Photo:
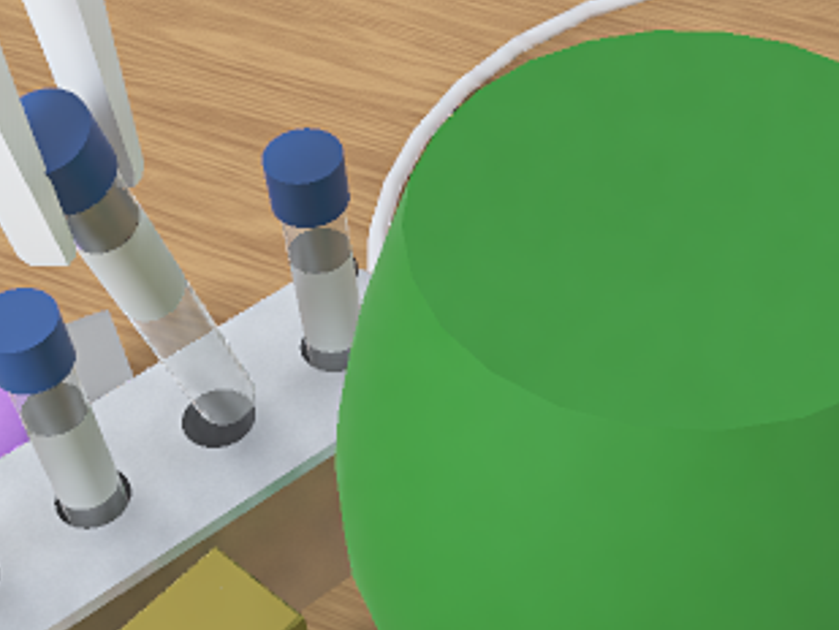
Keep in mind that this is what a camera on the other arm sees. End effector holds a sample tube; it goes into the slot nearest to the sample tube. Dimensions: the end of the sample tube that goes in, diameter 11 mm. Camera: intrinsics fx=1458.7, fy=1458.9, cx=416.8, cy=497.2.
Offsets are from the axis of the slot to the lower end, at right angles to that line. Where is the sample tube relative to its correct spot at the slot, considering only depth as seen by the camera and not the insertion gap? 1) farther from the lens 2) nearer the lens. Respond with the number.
1
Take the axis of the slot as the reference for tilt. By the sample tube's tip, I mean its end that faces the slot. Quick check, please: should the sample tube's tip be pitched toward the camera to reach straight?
Yes
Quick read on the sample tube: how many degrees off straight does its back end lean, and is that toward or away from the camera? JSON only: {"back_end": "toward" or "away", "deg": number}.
{"back_end": "toward", "deg": 12}
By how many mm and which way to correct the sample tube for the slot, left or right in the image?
2.5 mm left
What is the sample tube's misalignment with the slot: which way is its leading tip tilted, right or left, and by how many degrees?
Right, 10 degrees
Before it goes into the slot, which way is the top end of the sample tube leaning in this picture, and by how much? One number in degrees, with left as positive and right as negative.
10°
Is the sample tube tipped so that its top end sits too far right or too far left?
left
